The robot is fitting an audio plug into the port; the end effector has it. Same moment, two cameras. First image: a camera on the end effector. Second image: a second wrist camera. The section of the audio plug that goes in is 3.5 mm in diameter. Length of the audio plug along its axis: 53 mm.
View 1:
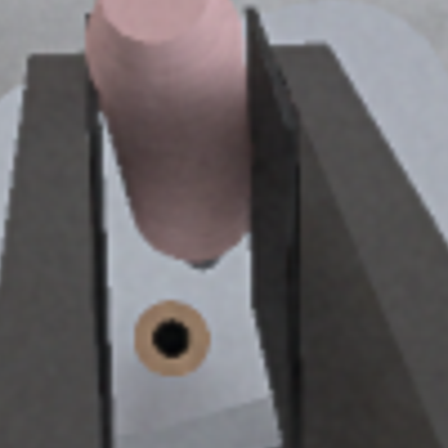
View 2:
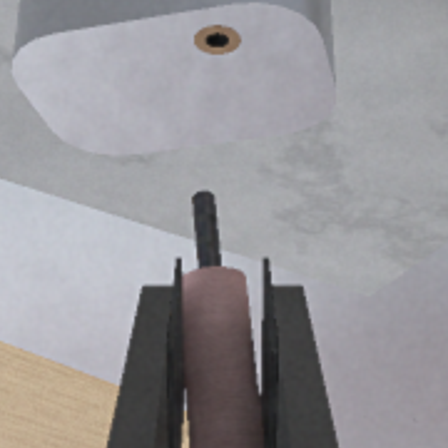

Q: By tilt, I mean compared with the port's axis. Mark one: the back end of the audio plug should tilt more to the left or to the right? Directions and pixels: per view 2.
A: left

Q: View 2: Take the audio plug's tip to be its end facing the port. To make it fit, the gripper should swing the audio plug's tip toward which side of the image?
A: Right

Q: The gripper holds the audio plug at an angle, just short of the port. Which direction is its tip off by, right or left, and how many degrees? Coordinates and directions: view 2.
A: Left, 5 degrees

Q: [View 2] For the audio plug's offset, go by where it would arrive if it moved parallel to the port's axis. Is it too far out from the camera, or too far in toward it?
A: Too far out from the camera, 0.7 mm.

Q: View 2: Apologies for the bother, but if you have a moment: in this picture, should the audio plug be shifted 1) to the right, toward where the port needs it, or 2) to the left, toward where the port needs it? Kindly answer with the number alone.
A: 1

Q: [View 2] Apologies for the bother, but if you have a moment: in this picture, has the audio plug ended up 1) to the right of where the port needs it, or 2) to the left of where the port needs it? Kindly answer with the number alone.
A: 2
